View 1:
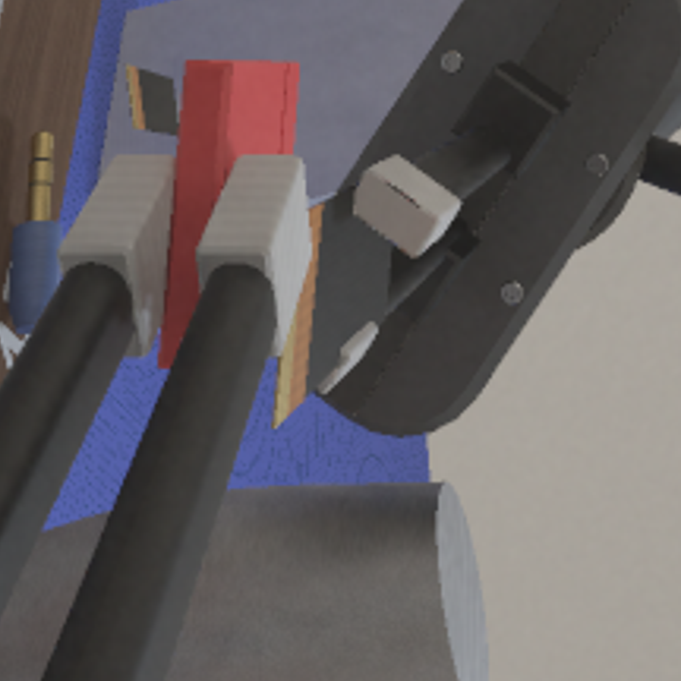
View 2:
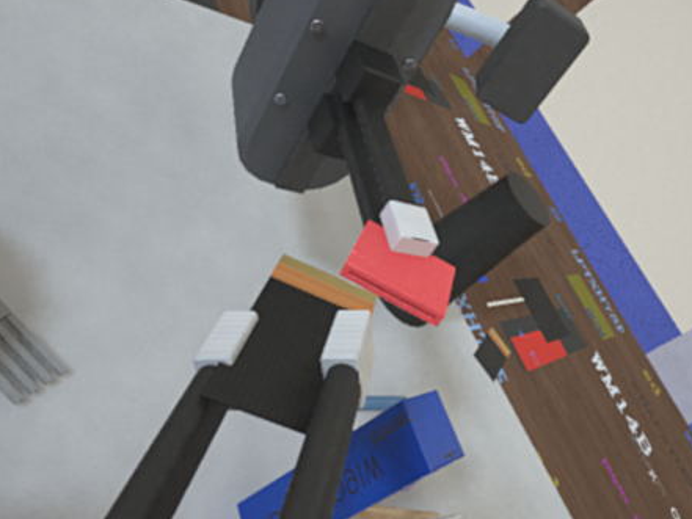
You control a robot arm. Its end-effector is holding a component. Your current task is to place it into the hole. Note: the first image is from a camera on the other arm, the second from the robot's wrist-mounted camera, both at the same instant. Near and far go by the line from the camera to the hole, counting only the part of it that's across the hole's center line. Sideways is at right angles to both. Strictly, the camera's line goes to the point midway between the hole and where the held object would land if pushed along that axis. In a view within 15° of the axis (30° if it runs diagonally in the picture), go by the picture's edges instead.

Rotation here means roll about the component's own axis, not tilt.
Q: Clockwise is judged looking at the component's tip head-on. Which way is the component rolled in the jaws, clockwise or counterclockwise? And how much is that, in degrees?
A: Counterclockwise, 29°
